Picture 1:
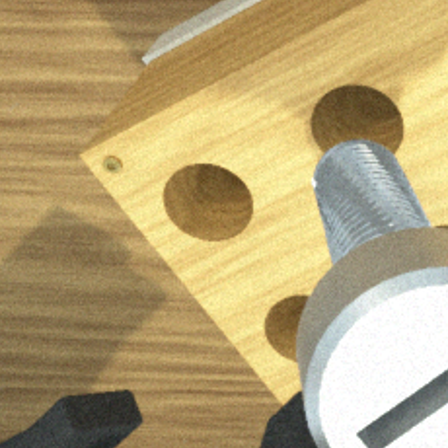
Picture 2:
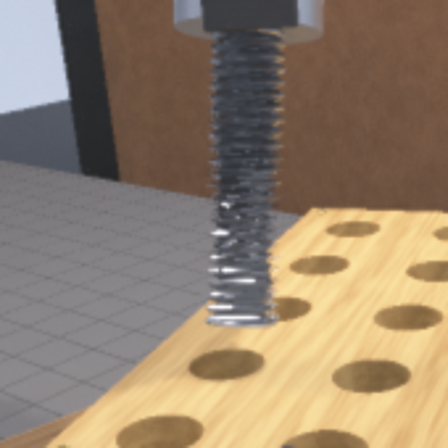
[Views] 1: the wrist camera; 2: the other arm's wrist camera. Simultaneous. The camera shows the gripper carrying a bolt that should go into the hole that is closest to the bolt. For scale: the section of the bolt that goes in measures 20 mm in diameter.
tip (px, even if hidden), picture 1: [357, 180]
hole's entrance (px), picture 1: [357, 126]
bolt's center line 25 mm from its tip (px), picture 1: [373, 221]
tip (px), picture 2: [241, 324]
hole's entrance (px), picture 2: [226, 364]
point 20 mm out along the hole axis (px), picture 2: [219, 295]
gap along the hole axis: 12.8 mm
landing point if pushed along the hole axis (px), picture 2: [245, 368]
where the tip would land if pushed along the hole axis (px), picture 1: [365, 152]

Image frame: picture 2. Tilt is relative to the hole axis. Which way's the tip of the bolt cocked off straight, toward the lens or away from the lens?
Toward

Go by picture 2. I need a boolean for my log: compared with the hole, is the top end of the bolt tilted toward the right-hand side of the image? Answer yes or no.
yes

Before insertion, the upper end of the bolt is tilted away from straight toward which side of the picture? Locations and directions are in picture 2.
Right

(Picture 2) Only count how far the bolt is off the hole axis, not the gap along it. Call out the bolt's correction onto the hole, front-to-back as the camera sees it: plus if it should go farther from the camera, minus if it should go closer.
+4.4 mm

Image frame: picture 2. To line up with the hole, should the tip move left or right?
left

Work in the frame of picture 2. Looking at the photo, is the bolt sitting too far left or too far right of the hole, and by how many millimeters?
Too far right, 5.0 mm

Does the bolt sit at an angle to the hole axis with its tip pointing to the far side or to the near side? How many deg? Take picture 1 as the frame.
13° to the far side
